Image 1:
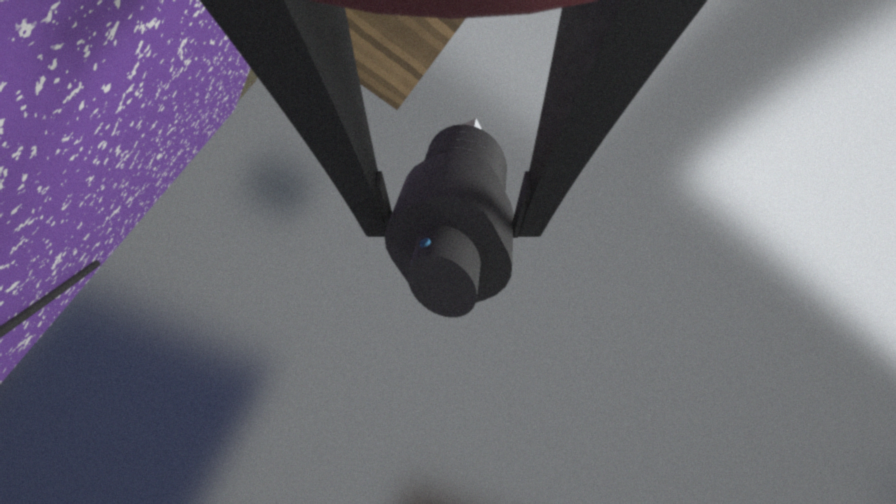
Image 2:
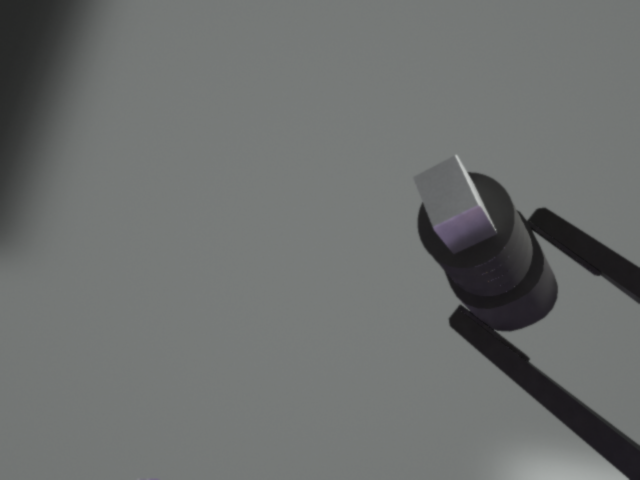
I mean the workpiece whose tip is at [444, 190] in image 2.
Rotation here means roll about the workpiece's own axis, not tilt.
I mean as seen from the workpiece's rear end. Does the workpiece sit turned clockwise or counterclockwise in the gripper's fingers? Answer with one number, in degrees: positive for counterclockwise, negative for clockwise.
27.0
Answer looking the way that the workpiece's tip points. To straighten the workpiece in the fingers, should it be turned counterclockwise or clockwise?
clockwise
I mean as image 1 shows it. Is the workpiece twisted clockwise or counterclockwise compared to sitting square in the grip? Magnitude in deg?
counterclockwise, 27.0°
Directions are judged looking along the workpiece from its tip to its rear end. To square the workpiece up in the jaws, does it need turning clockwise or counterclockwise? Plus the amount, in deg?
counterclockwise, 27.0°
